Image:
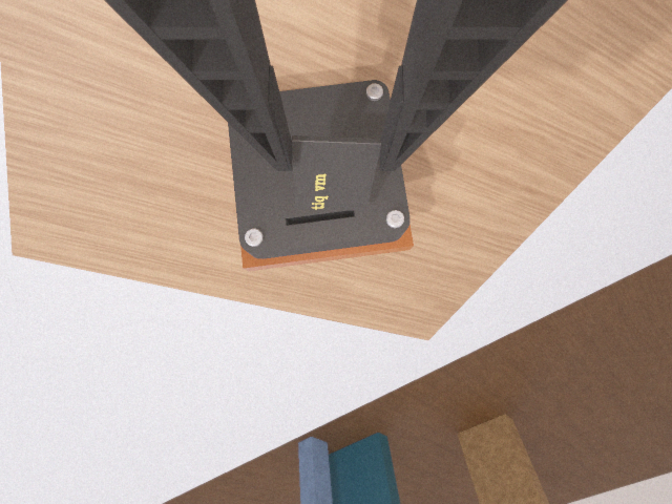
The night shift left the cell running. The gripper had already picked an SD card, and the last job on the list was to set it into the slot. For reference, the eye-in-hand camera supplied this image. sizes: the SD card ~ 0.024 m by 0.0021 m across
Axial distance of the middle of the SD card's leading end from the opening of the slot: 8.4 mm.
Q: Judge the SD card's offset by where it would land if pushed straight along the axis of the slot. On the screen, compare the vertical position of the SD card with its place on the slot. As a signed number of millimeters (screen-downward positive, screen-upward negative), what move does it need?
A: +1.1 mm
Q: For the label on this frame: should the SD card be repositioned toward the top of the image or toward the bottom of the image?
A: Bottom
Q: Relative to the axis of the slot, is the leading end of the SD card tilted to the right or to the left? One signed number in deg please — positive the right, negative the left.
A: -4
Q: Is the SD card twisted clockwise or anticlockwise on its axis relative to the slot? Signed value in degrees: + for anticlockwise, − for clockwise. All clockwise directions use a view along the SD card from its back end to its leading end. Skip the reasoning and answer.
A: -8
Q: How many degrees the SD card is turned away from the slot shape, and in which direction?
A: 8° clockwise
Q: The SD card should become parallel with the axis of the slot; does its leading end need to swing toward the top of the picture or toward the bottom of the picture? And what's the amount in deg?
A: 19° up
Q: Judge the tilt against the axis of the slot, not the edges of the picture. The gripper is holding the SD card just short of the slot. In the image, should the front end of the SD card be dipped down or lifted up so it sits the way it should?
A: up
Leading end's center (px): (330, 207)
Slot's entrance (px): (320, 217)
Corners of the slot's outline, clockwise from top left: (286, 218), (353, 209), (354, 216), (286, 224)
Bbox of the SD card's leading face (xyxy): [294, 204, 366, 211]
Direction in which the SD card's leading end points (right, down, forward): [-0.06, 0.48, 0.88]
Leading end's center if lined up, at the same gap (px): (319, 210)
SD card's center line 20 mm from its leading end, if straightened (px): (329, 189)
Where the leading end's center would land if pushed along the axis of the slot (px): (331, 214)
